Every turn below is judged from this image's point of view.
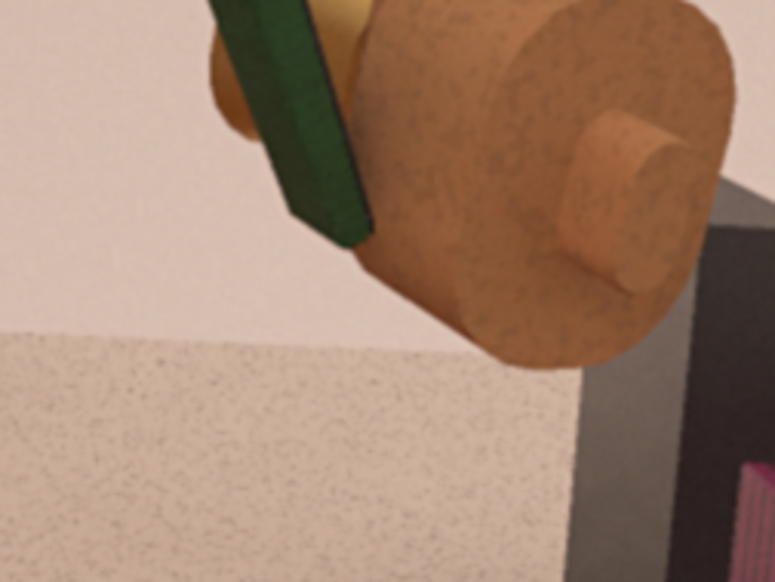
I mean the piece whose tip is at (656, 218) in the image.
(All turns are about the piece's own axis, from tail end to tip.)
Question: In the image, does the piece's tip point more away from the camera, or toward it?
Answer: toward
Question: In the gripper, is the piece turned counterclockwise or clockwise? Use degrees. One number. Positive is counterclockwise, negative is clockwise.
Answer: -32
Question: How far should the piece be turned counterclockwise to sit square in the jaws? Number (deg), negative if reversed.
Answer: +32
